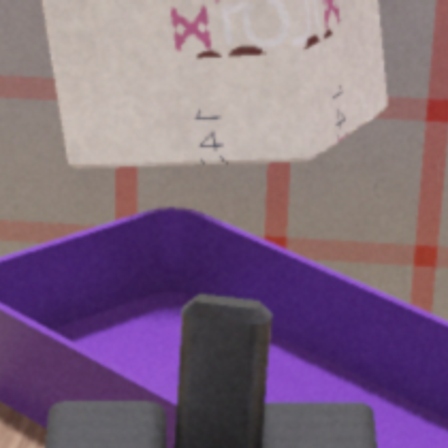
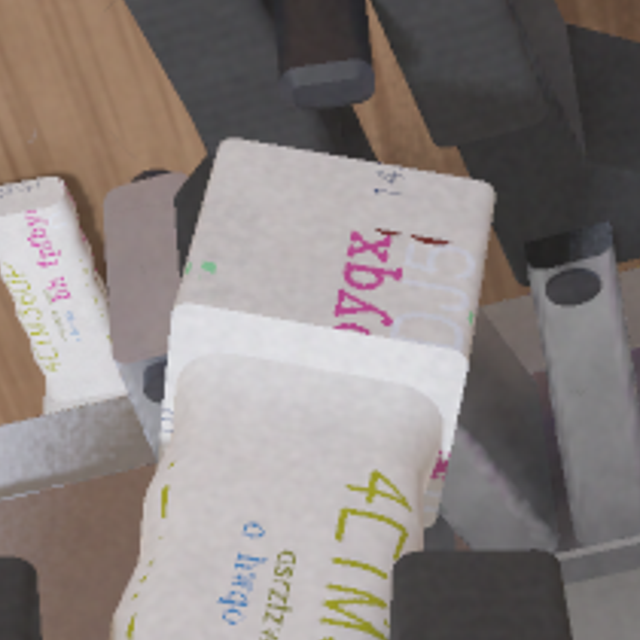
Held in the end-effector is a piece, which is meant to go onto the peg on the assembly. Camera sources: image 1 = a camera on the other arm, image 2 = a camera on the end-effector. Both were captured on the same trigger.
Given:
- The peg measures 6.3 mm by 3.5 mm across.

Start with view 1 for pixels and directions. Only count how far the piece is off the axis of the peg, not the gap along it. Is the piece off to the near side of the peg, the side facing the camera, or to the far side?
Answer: near
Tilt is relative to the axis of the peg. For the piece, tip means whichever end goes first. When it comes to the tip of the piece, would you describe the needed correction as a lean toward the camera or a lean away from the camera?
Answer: Away
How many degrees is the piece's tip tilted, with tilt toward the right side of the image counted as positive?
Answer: 10.8°
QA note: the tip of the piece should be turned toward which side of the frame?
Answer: Left
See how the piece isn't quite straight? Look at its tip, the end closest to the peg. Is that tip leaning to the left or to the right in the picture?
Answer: Right
